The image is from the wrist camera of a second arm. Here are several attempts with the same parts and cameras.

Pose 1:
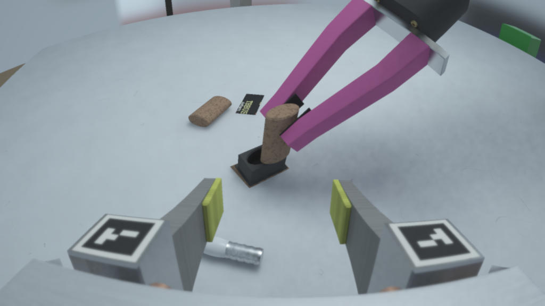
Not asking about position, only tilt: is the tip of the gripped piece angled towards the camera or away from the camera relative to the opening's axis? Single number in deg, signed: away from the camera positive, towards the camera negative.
0

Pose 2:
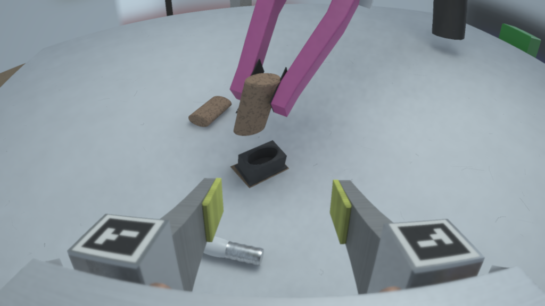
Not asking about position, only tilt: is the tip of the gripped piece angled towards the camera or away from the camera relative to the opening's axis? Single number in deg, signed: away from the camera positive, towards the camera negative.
0
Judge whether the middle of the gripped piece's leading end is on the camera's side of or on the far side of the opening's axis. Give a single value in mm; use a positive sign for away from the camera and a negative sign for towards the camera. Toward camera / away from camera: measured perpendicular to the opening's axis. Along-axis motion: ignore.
5.2

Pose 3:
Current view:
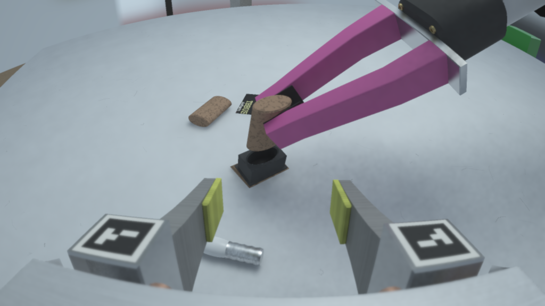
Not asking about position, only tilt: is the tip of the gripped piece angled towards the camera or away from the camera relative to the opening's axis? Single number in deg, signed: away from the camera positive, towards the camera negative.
10
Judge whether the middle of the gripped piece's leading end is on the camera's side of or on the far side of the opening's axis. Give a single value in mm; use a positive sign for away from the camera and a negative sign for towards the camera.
1.6

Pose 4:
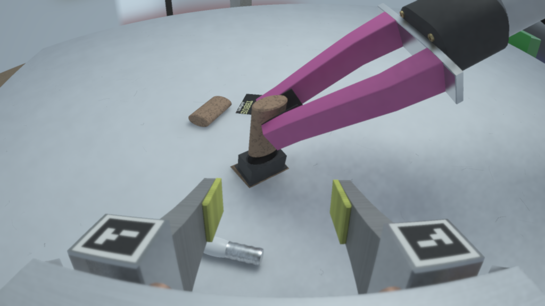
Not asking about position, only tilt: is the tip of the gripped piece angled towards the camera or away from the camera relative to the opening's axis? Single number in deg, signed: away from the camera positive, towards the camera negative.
0
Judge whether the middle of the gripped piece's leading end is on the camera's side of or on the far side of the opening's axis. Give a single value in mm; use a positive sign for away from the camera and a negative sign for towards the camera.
0.1

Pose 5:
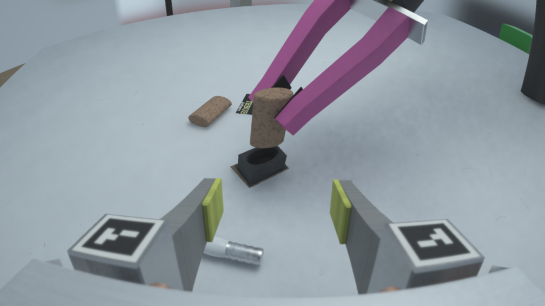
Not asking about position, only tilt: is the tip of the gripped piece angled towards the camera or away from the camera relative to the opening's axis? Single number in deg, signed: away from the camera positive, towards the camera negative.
0
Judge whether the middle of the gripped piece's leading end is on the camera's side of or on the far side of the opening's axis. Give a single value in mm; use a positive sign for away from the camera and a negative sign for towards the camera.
2.7

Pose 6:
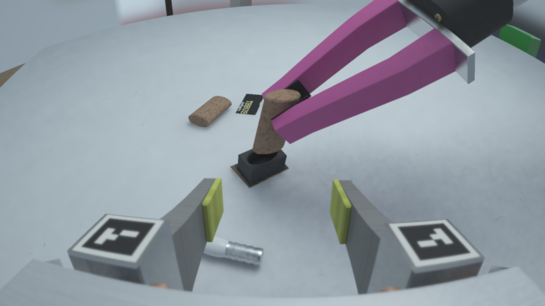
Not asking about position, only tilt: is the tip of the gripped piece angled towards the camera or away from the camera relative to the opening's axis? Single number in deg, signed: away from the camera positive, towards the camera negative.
-6
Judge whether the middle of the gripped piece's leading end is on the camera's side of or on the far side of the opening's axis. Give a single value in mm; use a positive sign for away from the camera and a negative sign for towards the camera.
-5.3

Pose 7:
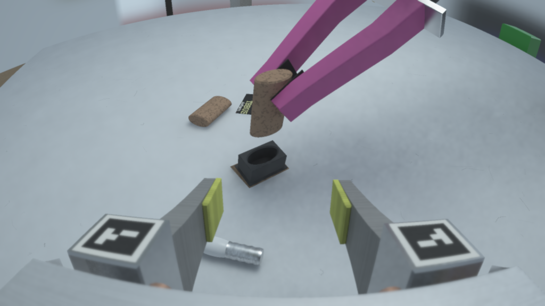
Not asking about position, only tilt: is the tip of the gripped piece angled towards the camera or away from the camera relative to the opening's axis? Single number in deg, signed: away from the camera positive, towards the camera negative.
0
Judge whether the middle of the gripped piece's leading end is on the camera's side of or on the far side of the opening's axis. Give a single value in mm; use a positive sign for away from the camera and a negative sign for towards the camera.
0.0

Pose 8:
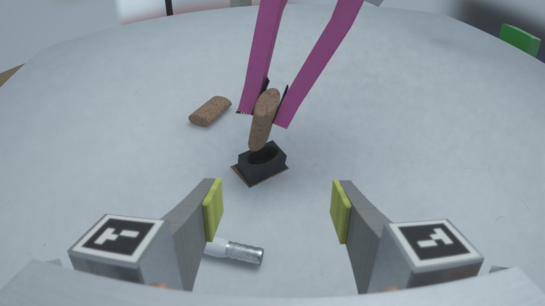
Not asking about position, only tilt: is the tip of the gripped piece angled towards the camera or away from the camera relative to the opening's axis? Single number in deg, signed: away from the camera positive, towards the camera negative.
14
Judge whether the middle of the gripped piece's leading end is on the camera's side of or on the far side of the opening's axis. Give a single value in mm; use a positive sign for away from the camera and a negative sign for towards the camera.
6.2
